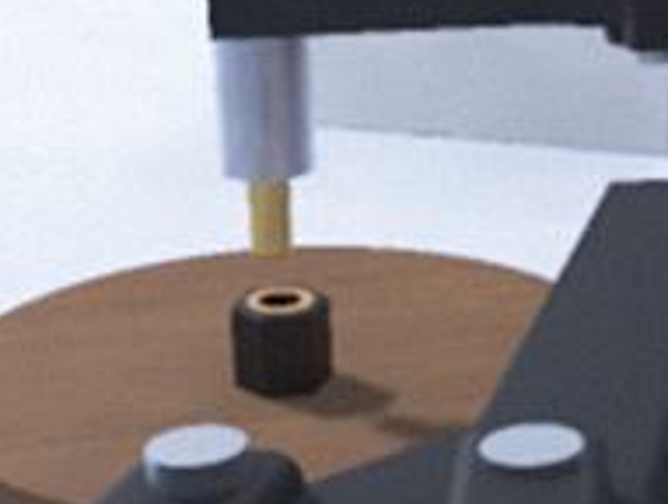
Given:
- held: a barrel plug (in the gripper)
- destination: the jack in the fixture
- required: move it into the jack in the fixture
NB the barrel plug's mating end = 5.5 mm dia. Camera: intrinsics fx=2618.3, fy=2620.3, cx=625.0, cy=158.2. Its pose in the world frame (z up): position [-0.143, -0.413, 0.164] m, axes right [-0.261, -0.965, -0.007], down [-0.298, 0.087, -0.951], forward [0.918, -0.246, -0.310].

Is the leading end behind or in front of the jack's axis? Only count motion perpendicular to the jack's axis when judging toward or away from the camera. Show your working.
Leading end at (272, 255), jack at (280, 300)
Gap along the axis ≈ 6.9 mm
Pushed straight in, it lands at (275, 307)
Its miss has a component of 6.6 px toward the viewer
Scale that way ≈ 2.85 px/mm
Offset = 6.6 / 2.85 = 2.3 mm
So: In front
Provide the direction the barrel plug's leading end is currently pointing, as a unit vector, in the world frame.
[-0.07, 0.00, -1.00]
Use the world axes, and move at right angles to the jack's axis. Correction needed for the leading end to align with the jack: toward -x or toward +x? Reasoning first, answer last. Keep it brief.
Move to the right ≈ 0.6 mm, along [-0.12, -0.99, 0.00]
Move away from the viewer ≈ 2.3 mm, along [0.99, -0.12, 0.00]
x: 0.6 × -0.12 + 2.3 × 0.99 = 2.2 mm
So: +x
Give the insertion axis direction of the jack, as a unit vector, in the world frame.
[0.00, 0.00, -1.00]
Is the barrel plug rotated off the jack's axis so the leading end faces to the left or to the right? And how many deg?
0 degrees
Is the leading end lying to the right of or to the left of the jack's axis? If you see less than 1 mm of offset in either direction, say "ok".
ok
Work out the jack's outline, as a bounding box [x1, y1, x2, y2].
[257, 292, 303, 308]
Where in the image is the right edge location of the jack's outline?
(303, 298)
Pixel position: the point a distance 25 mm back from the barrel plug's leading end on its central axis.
(261, 59)
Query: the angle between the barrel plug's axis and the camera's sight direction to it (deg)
74 degrees
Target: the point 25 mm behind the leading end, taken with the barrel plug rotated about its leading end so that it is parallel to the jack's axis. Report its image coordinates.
(262, 62)
